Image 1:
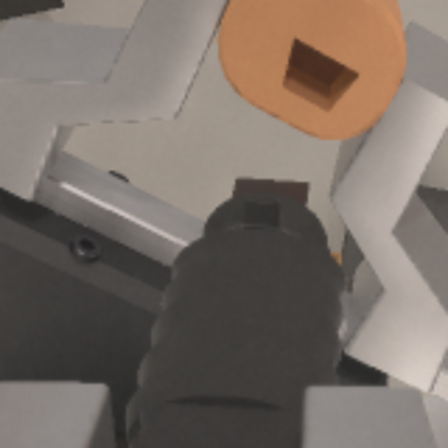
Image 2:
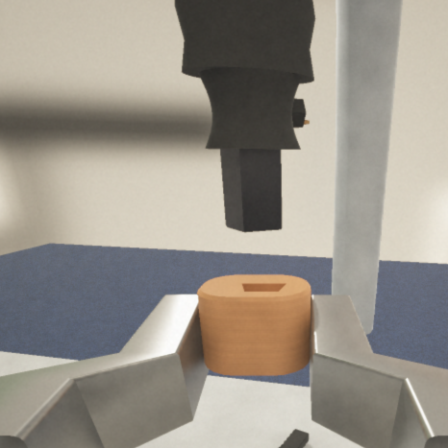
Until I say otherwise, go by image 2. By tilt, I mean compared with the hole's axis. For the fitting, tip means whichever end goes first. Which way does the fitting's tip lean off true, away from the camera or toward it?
Away
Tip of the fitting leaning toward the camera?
No
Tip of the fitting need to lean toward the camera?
Yes
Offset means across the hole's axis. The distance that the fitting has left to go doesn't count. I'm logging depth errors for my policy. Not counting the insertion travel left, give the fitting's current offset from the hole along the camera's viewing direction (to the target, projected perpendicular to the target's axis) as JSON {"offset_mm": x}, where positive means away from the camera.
{"offset_mm": -13}
